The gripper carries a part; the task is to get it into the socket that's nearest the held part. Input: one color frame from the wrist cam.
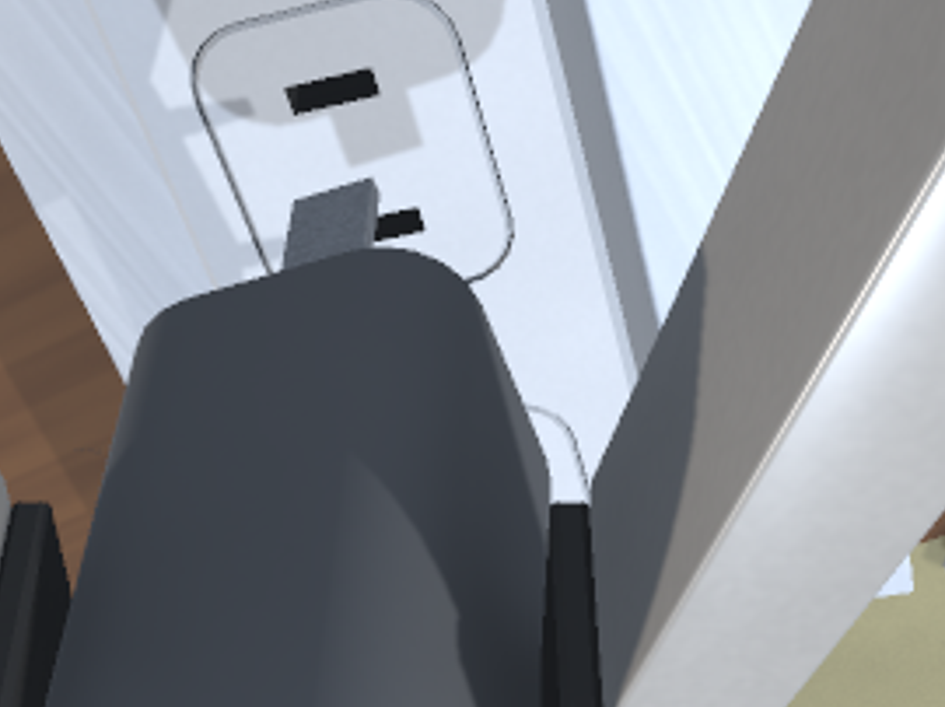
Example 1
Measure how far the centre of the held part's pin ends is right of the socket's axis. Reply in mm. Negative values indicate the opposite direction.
+2

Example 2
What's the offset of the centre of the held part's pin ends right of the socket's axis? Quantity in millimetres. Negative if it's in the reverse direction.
+2

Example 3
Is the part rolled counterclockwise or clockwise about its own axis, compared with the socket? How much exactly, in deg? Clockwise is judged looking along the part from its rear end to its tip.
Counterclockwise, 5 degrees

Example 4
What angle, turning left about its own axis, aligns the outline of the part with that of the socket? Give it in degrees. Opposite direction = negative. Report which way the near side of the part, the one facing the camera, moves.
-5

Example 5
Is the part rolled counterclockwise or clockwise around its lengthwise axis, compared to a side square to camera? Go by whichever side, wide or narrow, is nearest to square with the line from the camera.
Counterclockwise

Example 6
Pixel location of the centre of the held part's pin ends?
(369, 263)

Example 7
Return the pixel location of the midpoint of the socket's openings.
(357, 161)

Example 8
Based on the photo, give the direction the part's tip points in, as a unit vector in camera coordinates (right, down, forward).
[0.05, -0.78, 0.62]

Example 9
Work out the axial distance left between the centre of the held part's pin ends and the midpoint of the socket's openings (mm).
13 mm

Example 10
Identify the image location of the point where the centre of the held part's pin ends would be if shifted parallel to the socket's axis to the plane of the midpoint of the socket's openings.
(381, 167)

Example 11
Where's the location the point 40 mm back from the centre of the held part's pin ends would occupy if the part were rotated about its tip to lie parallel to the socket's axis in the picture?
(319, 650)

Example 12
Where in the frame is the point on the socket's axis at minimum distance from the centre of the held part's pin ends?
(343, 257)
